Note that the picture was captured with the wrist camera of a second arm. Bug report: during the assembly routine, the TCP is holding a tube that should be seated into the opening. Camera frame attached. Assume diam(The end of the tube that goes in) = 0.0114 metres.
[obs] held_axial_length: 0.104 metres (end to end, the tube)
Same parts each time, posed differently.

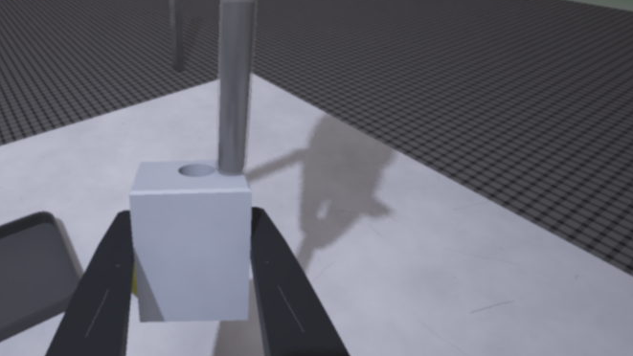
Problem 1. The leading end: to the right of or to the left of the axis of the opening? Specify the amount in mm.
Right, 13 mm

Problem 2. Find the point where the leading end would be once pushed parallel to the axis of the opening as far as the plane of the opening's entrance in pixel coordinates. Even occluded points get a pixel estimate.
x=230, y=171

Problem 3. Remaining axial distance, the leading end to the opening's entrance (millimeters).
1 mm

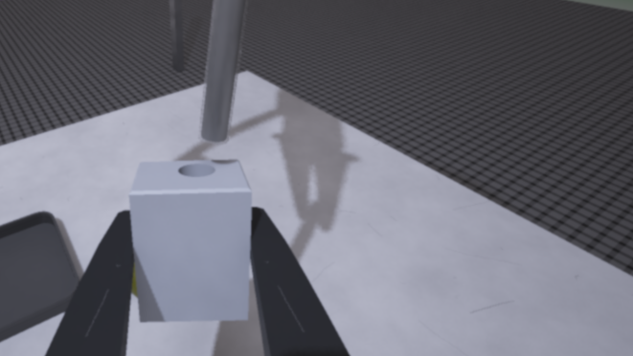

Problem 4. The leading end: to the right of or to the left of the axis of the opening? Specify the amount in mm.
Right, 6 mm

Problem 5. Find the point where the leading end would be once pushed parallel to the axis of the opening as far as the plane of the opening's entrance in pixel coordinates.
x=213, y=167

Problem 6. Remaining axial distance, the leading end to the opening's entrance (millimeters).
11 mm

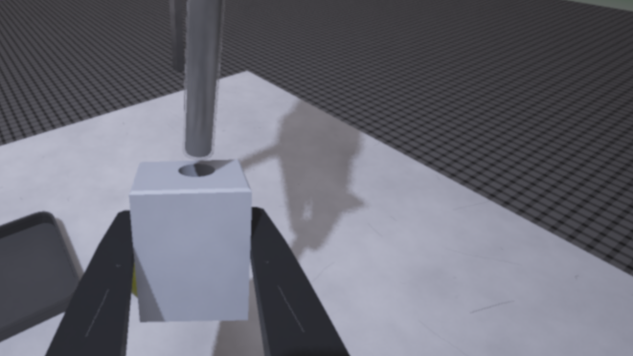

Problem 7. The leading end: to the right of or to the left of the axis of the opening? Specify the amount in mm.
Right, 1 mm

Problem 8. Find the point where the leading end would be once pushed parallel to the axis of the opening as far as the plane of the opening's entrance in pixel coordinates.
x=198, y=172

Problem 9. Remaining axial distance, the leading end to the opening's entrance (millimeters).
7 mm

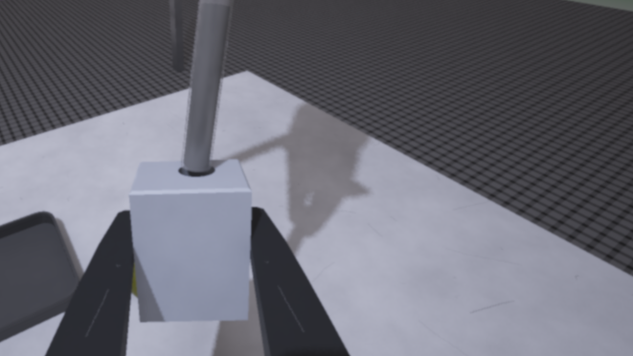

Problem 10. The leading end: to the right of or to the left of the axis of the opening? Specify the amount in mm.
0 mm

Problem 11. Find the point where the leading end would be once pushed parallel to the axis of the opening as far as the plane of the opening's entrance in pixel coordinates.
x=195, y=170

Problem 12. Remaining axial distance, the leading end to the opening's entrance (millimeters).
1 mm

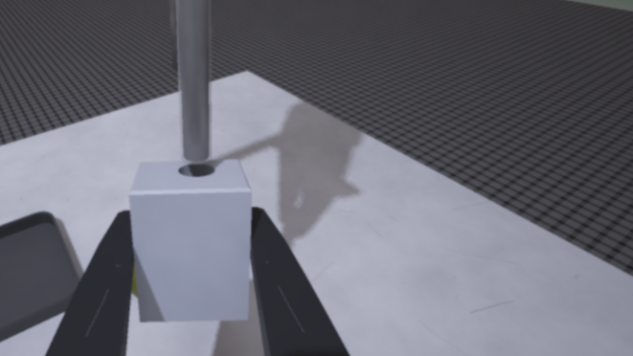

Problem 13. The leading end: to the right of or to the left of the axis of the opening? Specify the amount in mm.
0 mm

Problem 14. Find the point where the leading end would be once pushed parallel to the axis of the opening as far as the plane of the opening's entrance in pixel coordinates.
x=196, y=170

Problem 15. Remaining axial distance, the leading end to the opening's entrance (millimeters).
4 mm

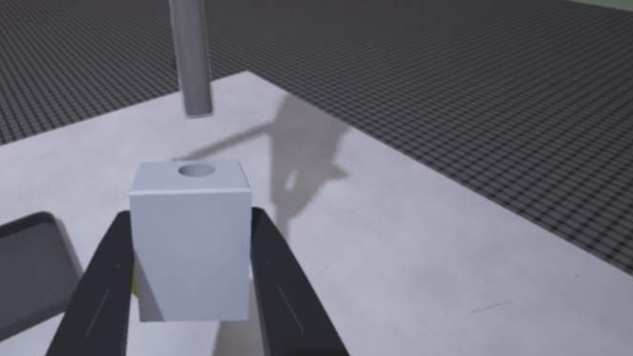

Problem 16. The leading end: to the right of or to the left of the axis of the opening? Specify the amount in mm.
Right, 1 mm

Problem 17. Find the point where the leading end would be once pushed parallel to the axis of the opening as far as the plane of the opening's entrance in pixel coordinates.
x=200, y=171

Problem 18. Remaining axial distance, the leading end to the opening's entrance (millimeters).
21 mm

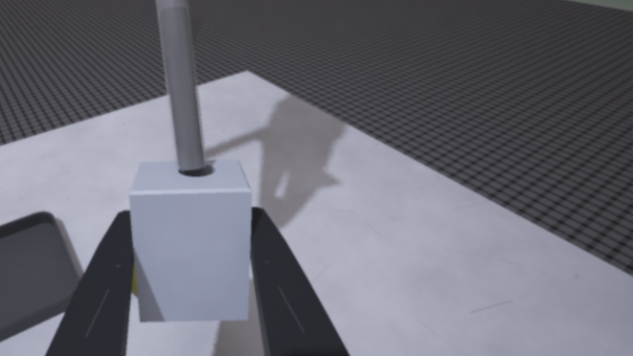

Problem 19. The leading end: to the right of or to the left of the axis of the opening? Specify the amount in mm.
Left, 2 mm

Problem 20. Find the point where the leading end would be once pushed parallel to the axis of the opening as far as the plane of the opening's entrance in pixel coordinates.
x=191, y=172

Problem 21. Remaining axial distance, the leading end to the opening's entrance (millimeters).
2 mm
